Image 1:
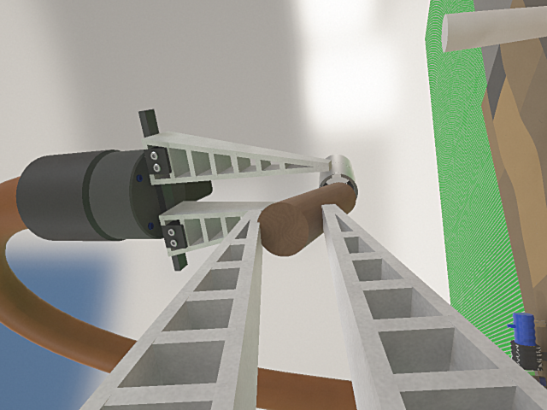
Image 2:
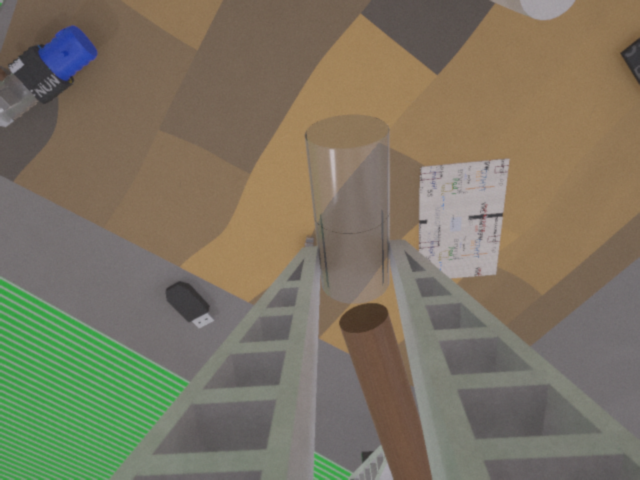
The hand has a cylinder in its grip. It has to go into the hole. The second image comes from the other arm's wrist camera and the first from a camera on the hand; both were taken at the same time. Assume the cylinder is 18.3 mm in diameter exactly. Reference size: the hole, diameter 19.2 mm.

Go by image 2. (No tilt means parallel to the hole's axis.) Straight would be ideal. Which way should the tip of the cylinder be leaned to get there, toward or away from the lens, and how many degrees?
Toward the lens, 12.1°
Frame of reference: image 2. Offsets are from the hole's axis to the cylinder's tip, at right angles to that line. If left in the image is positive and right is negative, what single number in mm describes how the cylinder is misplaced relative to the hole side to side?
-2.1 mm
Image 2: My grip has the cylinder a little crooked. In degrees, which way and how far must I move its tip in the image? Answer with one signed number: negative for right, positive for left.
-12.9°
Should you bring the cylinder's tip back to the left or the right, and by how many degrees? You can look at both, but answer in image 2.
The right, 12.9°
